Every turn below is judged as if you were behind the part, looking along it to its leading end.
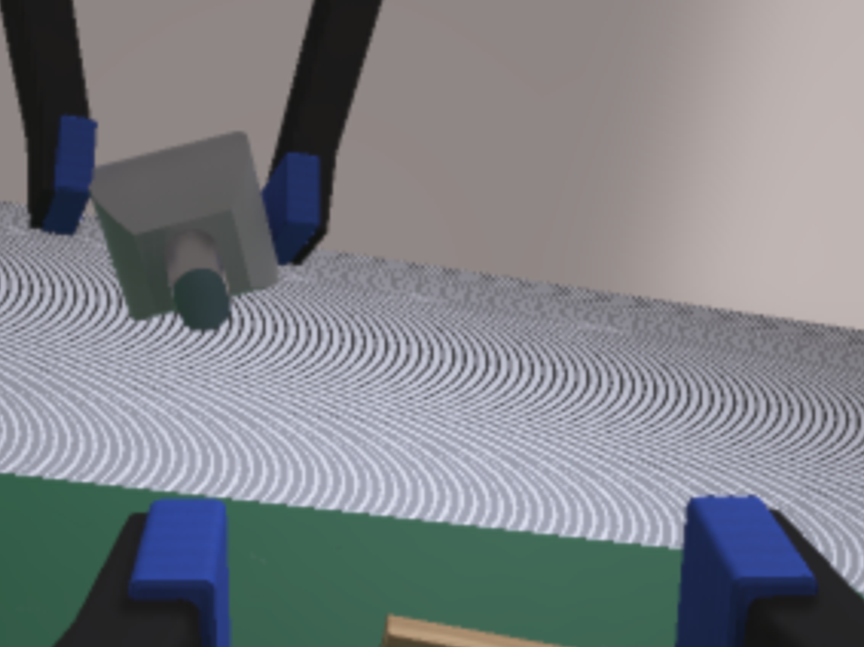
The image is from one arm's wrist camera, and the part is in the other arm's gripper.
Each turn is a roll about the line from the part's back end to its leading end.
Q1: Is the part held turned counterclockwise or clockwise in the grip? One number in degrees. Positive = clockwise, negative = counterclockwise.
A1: +26
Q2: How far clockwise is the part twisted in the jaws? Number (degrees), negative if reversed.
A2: +26
